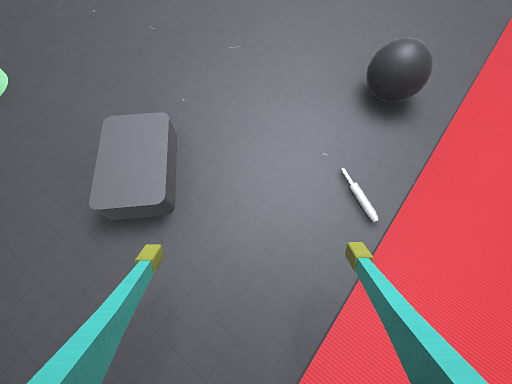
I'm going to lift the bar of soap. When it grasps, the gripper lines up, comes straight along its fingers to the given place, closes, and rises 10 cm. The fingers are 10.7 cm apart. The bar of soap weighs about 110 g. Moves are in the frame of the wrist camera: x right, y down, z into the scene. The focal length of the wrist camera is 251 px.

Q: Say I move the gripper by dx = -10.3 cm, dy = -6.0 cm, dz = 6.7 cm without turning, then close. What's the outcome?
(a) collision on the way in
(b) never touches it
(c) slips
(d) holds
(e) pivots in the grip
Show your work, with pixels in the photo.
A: Open fingertips: [71, 162] and [197, 161]
Their height above the table: 2.1 cm
Way in: clear.
The fingers overlap it by 1.1 cm from their tips.
Width at the pads: 5.8 cm
Once gripped, the pads press on it about 5° from head-on.
Weight: about 110 g
Center of mass: [138, 164]
The pads can hold that.
Answer: d

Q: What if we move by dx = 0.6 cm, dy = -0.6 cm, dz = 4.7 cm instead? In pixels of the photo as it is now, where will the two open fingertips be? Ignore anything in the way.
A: [193, 228] and [332, 227]

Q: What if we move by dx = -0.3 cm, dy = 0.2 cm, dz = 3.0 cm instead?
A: [174, 244] and [326, 242]

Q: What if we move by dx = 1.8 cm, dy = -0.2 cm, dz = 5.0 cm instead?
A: [209, 233] and [345, 232]

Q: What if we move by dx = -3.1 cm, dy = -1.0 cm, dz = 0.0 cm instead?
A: [109, 233] and [292, 231]

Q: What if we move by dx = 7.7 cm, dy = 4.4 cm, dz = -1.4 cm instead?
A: [299, 341] and [500, 338]

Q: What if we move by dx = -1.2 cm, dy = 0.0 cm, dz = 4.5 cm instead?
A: [169, 237] and [309, 235]

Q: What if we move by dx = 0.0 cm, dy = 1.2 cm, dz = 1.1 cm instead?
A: [169, 265] and [339, 263]

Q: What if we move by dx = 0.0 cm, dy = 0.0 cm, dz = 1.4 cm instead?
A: [171, 245] and [337, 244]
